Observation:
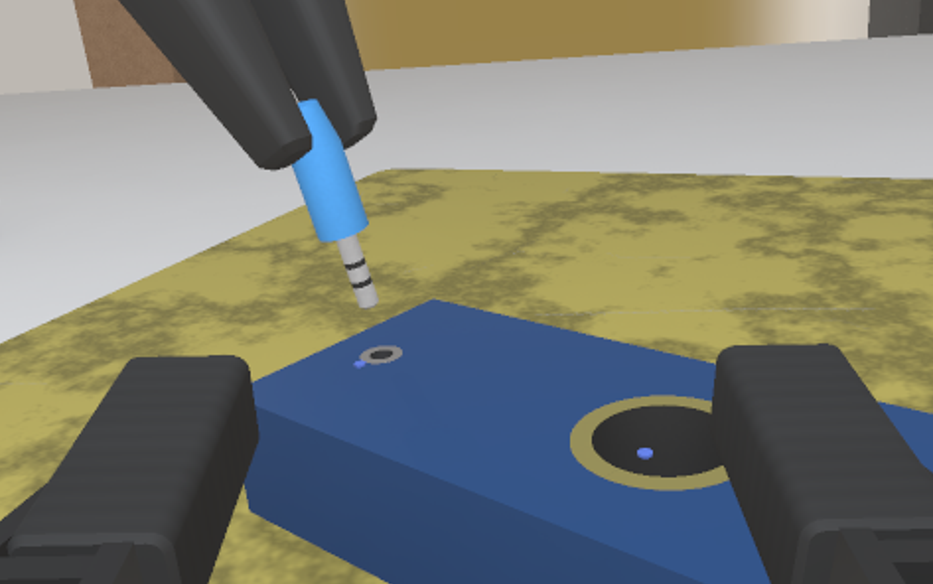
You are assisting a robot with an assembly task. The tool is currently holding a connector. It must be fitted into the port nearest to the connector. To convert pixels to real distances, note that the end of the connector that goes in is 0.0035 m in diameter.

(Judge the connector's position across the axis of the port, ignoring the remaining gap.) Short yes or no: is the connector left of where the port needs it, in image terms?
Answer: Yes
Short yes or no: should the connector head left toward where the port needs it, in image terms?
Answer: No
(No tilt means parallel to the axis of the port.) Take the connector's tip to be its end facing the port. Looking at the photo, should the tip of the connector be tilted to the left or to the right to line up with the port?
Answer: To the left.
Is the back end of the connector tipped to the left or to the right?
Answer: left
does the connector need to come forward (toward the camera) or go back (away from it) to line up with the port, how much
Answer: forward, 3 mm
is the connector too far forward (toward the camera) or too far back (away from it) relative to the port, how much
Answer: too far back, 3 mm
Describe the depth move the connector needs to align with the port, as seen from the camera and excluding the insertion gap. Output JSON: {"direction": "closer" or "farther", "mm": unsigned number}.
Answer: {"direction": "closer", "mm": 3}
